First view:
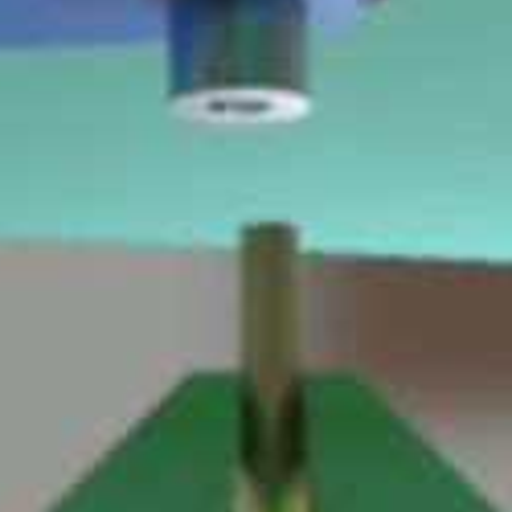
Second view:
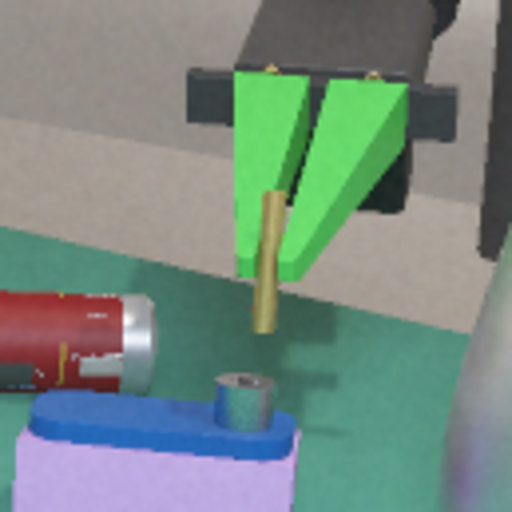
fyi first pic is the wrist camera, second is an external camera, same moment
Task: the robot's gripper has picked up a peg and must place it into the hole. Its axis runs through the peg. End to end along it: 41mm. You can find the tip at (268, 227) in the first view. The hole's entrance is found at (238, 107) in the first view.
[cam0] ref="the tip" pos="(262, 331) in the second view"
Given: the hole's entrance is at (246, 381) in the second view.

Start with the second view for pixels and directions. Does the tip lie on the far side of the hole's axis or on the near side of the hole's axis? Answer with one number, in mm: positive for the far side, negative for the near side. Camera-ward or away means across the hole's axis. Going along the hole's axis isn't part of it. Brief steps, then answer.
The second view: tip at (262, 331), hole at (246, 381)
The first view: tip at (268, 227), hole at (238, 107)
Let g be the gap along the axis, d the offset away from the second view's camera, and s the offset to the right in the second view
s ≈ 3.6 mm
In the second view it looks 14.9 mm out along the axis: 0.97 g + 0.25 d = 14.9
In the first view it looks 14.0 mm out along the axis: 0.97 g - 0.23 d - 0.04 s = 14.0
Solving: g = 15.0 mm, d = 1.6 mm
Answer: 1.6
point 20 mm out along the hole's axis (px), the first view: (240, 274)
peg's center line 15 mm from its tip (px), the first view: (270, 361)
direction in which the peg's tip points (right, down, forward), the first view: [-0.02, -0.91, 0.41]
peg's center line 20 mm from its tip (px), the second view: (268, 264)
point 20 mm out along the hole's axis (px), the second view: (251, 315)
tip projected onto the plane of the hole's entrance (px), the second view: (258, 380)
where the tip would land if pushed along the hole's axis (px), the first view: (266, 102)
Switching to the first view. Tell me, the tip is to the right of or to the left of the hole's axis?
right
